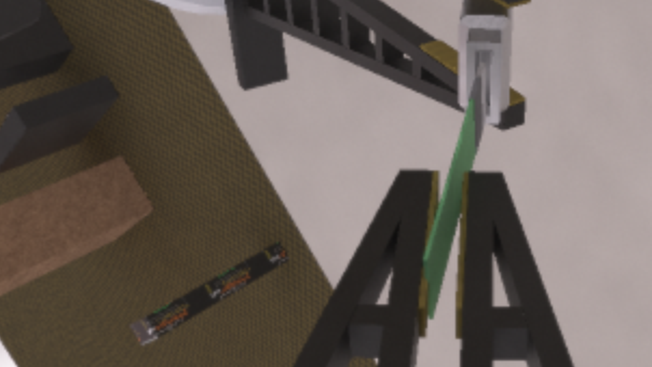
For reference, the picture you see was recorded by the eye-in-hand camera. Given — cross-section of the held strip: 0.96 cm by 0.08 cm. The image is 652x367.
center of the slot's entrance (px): [483, 84]
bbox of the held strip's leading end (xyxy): [479, 62, 486, 116]
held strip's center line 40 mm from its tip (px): [432, 274]
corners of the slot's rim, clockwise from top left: [476, 52], [490, 52], [489, 115], [475, 114]
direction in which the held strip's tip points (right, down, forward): [0.13, -0.64, 0.76]
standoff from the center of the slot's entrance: 2.7 mm
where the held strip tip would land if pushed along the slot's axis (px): [483, 81]

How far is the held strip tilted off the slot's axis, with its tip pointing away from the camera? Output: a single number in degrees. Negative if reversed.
-5

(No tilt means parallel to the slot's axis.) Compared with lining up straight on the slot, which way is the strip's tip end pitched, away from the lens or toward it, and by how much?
Toward the lens, 5°

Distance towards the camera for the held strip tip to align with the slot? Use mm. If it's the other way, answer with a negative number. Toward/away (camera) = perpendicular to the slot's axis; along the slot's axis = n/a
-0.5

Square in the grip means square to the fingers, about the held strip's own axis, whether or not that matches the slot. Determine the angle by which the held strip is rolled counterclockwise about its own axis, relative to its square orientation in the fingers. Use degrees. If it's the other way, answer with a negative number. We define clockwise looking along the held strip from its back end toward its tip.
3

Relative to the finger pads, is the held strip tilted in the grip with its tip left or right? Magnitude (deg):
right, 8°
